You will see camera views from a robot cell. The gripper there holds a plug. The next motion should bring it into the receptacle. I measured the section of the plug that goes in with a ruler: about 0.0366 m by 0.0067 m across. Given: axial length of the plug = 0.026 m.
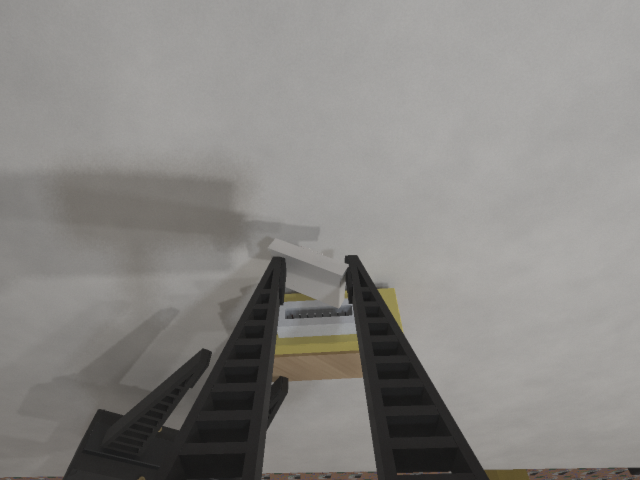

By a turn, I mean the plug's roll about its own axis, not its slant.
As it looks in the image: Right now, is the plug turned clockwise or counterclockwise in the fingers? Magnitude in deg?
Clockwise, 27.8°
